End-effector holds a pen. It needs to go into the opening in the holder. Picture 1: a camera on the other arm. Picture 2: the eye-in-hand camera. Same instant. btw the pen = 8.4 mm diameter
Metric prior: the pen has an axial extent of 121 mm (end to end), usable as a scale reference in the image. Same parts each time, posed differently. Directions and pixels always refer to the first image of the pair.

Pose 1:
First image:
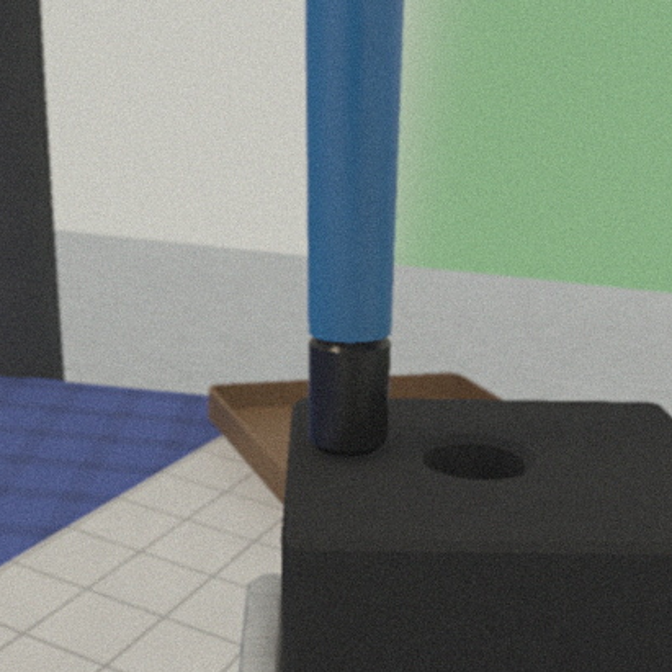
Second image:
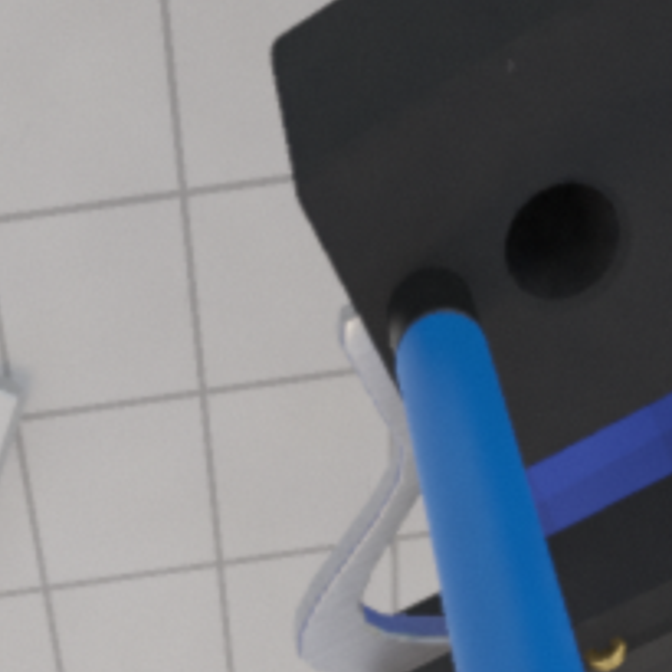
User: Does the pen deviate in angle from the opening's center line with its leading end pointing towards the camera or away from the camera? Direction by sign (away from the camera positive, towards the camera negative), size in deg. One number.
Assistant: -2

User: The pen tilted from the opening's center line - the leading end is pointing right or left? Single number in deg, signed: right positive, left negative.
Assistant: 1

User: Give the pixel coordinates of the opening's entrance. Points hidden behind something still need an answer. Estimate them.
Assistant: [475, 455]

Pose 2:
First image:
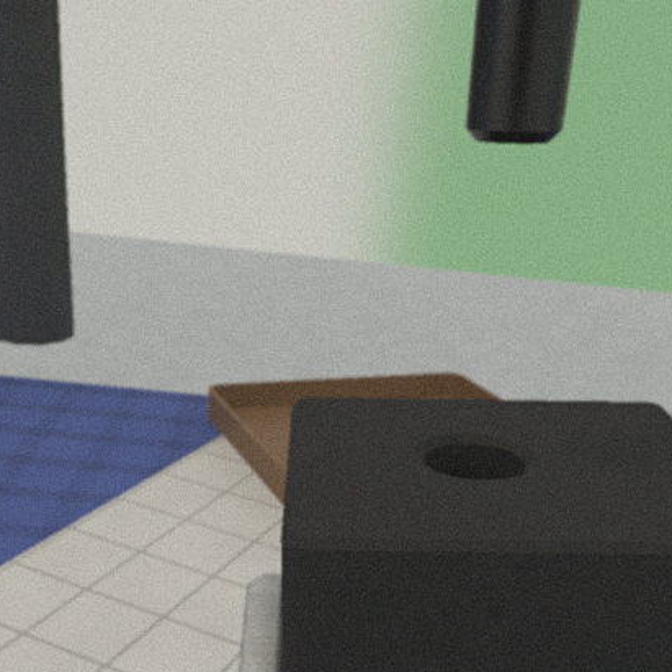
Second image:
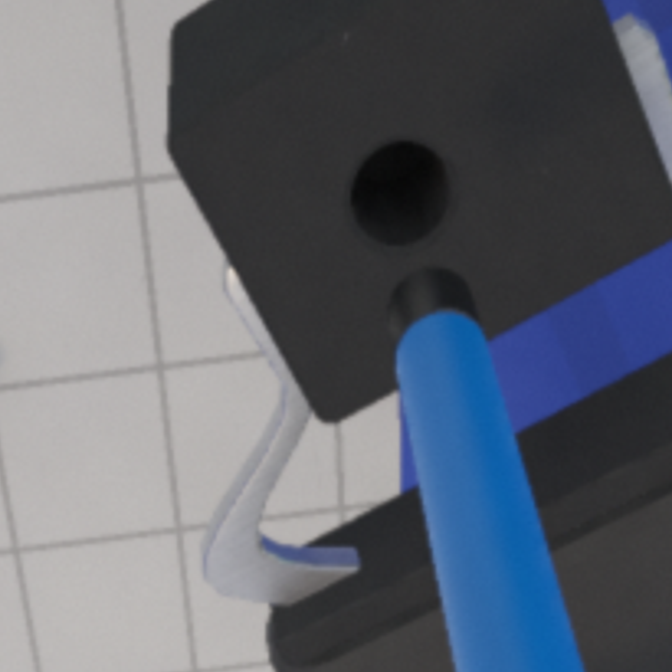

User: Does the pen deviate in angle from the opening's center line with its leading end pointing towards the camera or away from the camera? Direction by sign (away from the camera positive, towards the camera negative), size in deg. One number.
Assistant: 0

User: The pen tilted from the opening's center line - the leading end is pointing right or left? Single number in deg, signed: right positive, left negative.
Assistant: 0

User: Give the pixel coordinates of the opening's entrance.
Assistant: [475, 455]

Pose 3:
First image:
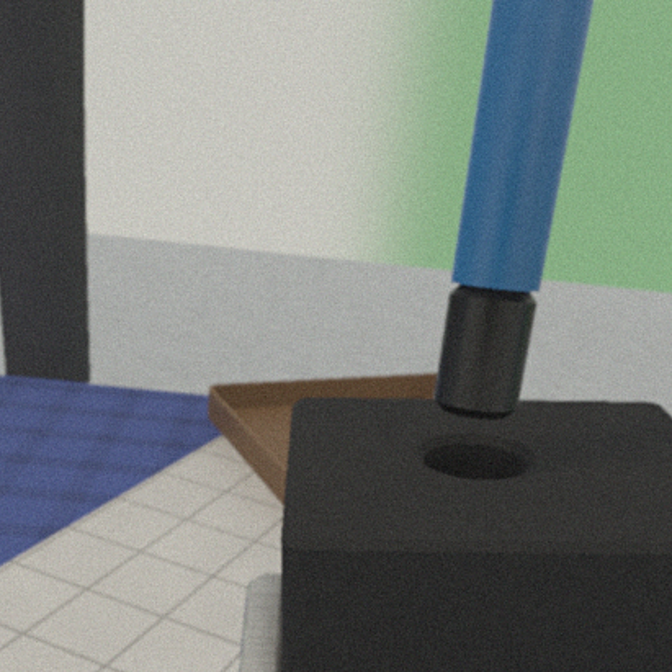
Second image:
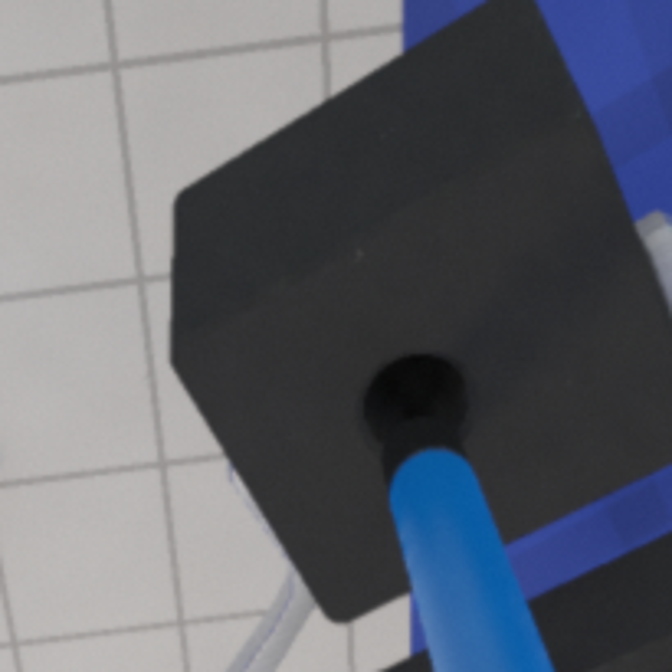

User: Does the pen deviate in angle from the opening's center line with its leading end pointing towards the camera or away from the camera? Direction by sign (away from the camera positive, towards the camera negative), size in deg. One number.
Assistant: -10

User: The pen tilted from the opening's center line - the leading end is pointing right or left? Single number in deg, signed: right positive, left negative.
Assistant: -3

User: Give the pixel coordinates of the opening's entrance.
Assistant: [475, 455]

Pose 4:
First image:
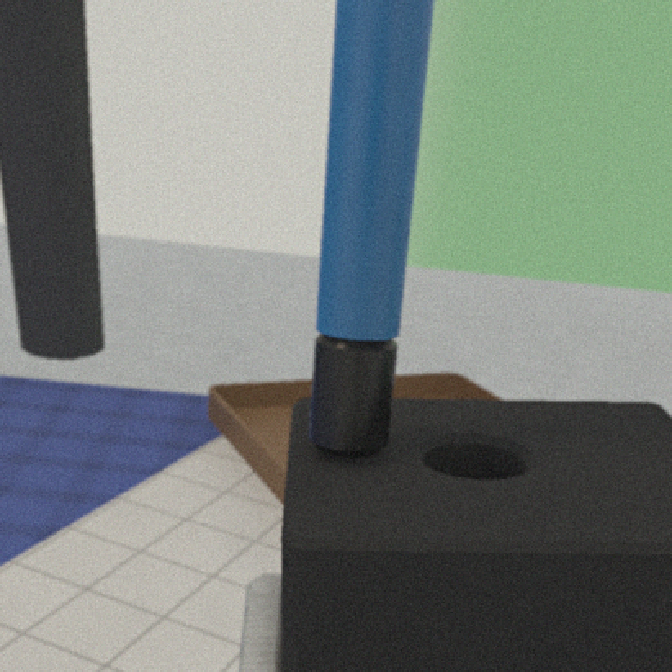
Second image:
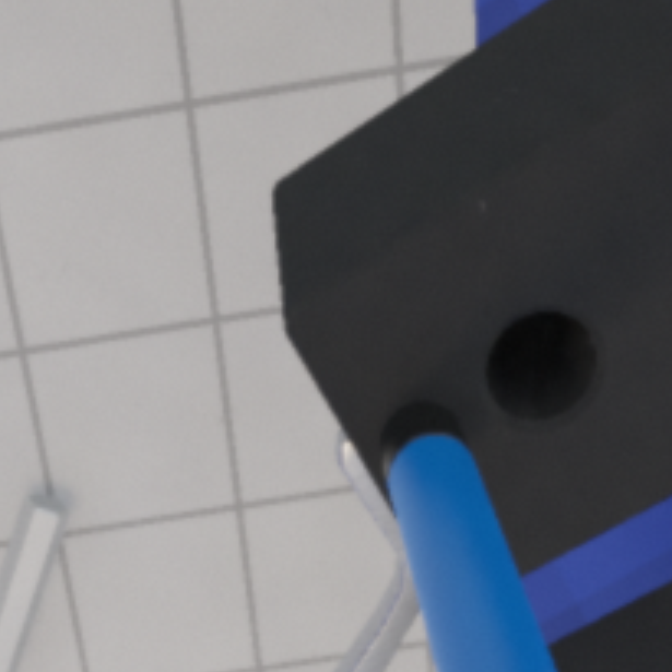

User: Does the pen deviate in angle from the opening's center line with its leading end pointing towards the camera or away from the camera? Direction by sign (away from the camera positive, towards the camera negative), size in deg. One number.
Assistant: -5

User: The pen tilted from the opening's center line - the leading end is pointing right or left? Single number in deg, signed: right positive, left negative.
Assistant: -2

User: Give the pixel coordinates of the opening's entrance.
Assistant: [475, 455]
